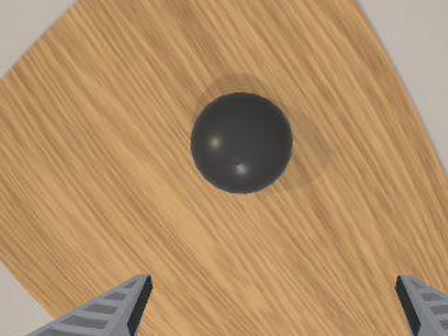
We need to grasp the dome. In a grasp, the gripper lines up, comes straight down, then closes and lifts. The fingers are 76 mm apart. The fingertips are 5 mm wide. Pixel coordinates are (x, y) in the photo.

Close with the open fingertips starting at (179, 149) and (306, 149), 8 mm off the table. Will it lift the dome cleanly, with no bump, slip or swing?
Yes
